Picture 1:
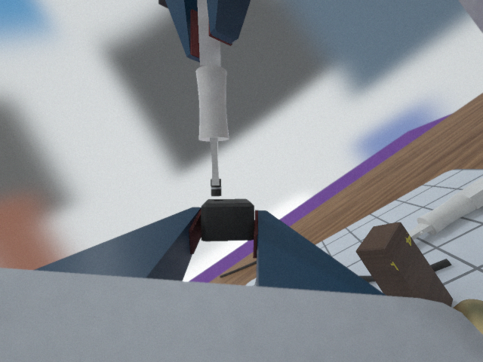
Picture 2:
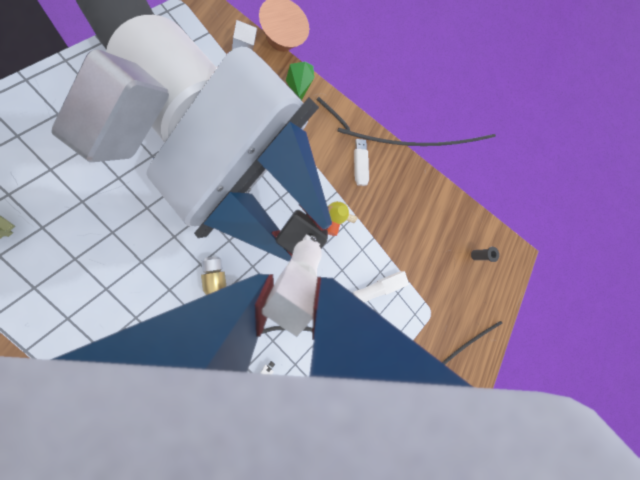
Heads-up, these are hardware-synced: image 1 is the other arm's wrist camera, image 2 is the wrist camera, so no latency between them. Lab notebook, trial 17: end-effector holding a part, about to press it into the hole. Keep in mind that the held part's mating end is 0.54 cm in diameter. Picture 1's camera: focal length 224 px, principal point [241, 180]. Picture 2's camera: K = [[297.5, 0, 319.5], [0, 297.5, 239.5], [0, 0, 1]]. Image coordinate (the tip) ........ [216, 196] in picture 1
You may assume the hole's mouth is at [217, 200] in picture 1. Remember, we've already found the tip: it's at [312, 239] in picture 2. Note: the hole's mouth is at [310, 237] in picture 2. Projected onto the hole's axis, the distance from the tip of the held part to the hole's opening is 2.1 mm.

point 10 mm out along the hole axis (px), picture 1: [217, 180]
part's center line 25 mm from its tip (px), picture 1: [214, 147]
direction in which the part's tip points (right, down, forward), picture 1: [0.04, 1.00, 0.04]
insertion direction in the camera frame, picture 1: [0.00, 1.00, -0.01]
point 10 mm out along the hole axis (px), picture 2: [308, 243]
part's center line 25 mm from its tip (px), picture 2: [308, 251]
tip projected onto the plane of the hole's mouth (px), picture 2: [312, 238]
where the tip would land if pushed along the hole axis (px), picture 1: [216, 200]

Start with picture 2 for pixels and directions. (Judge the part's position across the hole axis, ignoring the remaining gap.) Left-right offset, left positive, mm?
-1.6 mm

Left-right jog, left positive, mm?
1.6 mm

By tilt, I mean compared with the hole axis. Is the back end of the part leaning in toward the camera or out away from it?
toward

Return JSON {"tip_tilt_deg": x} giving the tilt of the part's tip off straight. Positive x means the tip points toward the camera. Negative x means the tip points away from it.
{"tip_tilt_deg": -3}

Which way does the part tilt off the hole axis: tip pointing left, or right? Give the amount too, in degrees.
2° right

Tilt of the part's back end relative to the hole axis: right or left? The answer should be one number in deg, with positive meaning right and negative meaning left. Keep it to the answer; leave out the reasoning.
-2
